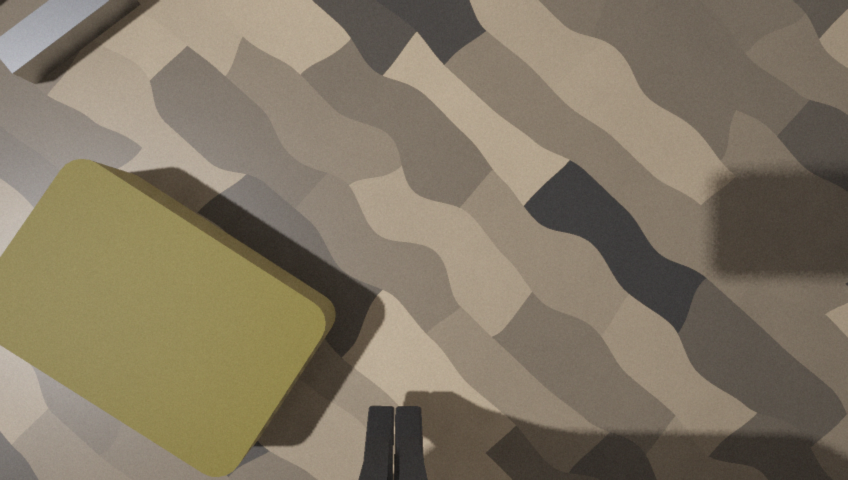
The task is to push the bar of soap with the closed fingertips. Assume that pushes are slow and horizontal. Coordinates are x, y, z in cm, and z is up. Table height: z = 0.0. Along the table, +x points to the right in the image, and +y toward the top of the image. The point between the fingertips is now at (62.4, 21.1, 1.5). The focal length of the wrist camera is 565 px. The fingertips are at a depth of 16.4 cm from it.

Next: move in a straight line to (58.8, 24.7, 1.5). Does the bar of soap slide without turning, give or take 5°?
No

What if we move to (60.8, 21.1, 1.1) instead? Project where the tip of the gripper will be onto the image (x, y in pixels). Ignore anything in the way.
(339, 418)
